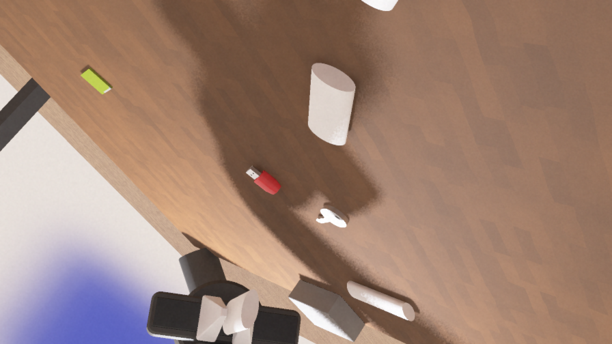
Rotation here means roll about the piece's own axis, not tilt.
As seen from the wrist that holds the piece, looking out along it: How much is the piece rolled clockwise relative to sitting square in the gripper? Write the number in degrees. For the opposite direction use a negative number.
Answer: -3
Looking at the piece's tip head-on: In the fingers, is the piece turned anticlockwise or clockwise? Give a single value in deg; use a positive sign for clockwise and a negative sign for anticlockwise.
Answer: 3
